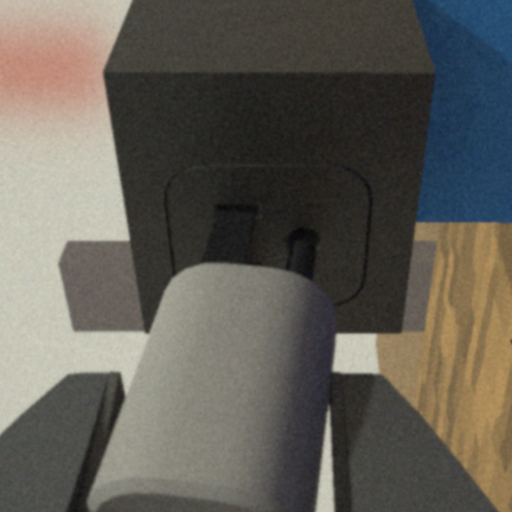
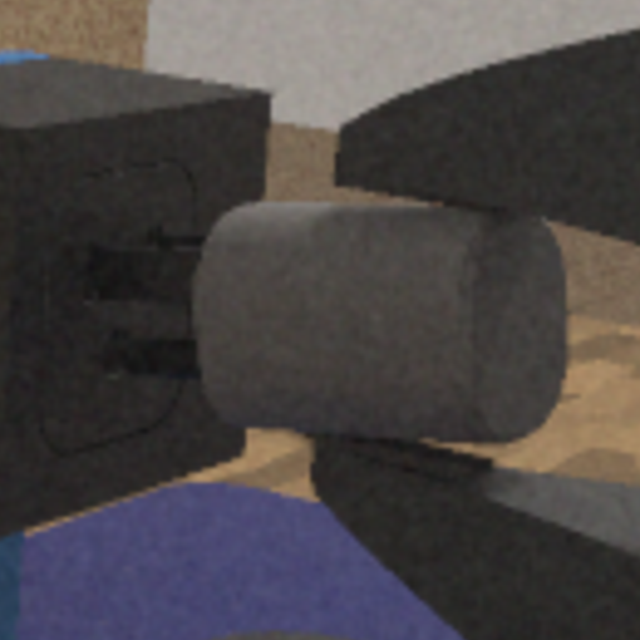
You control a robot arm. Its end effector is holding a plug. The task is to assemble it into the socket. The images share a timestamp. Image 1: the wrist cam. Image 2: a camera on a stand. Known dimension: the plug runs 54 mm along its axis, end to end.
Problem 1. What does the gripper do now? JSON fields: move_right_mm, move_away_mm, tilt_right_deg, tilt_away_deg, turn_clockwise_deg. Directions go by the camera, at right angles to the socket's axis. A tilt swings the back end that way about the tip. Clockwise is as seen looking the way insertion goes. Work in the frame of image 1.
{"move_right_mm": 0.0, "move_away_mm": 0.2, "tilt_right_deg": 8, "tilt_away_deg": -2, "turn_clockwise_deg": 0}
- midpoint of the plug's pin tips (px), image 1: (269, 245)
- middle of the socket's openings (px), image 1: (269, 241)
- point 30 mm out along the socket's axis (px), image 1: (264, 377)
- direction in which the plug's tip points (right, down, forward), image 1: [0.13, -0.63, 0.77]
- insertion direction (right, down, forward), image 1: [0.00, -0.61, 0.79]
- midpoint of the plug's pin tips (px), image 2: (130, 308)
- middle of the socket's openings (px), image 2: (120, 306)
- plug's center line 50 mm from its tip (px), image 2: (492, 325)
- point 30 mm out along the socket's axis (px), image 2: (333, 349)
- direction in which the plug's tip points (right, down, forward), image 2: [-0.86, -0.01, 0.51]
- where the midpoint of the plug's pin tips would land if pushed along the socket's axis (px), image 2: (121, 306)
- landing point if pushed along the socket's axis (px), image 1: (269, 240)
